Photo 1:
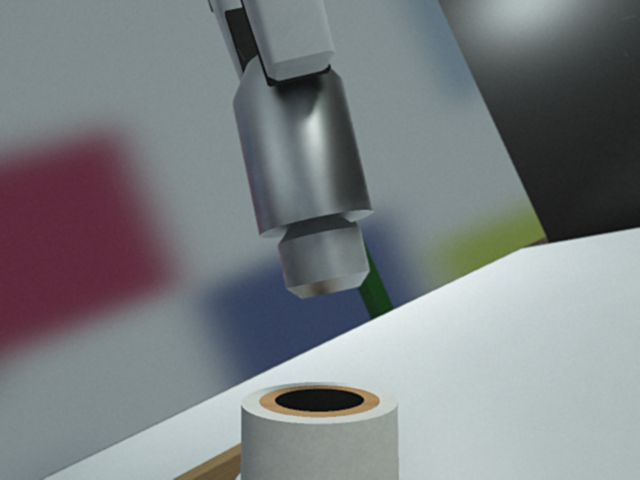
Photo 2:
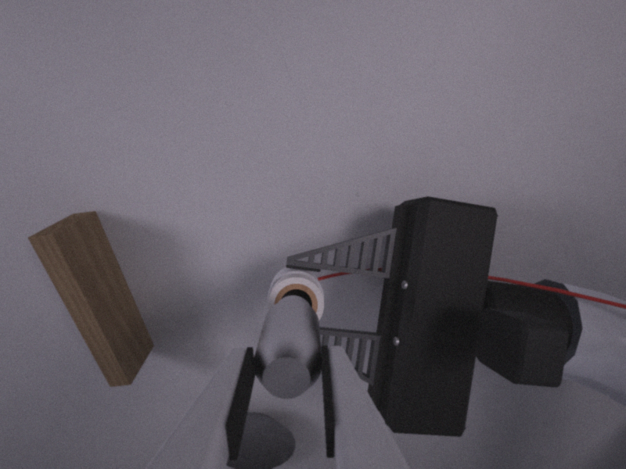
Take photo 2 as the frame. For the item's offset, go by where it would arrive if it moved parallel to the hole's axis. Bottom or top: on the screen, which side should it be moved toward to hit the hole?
bottom

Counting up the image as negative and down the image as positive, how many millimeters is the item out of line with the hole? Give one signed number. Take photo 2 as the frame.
-2.6 mm

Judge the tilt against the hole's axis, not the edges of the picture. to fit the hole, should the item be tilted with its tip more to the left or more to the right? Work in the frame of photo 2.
left

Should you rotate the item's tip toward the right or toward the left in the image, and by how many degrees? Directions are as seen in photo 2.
Toward the left, 3°

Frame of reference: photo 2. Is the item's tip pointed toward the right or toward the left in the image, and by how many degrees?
Toward the right, 3°

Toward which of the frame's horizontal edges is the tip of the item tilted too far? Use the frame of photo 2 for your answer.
Toward the top edge

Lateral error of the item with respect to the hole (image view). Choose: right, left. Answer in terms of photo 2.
Left

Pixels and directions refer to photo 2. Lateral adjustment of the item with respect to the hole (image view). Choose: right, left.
Right

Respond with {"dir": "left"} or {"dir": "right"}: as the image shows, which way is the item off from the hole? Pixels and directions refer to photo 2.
{"dir": "left"}
